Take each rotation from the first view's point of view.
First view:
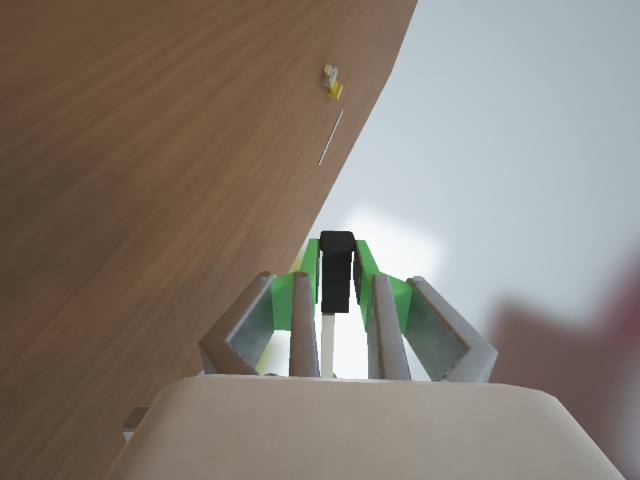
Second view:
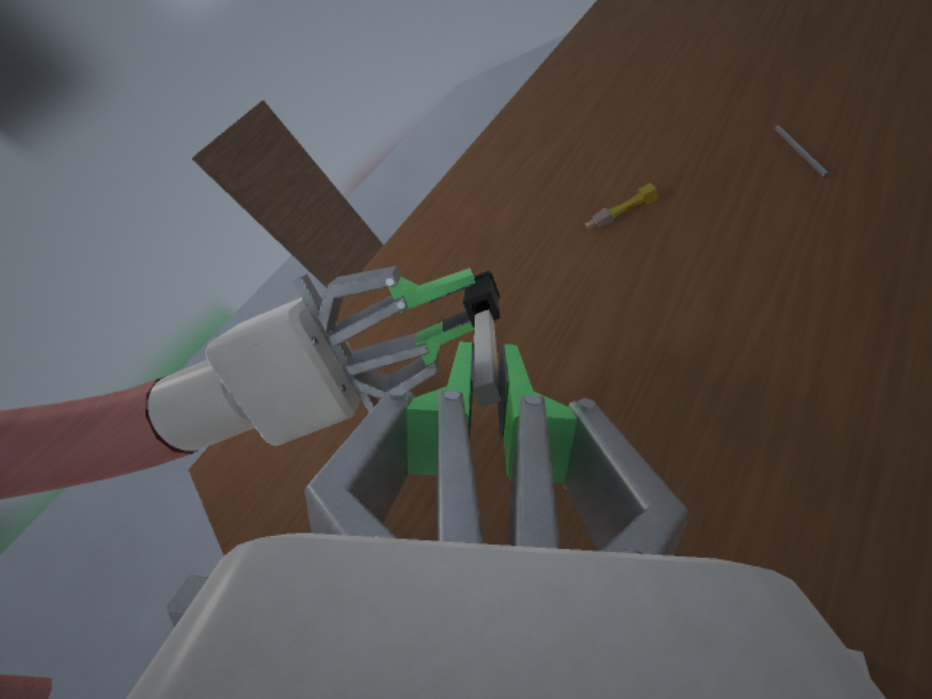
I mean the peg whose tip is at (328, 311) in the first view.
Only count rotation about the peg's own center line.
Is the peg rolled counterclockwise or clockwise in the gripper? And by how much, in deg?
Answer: Clockwise, 25°
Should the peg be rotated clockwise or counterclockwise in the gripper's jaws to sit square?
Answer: Counterclockwise
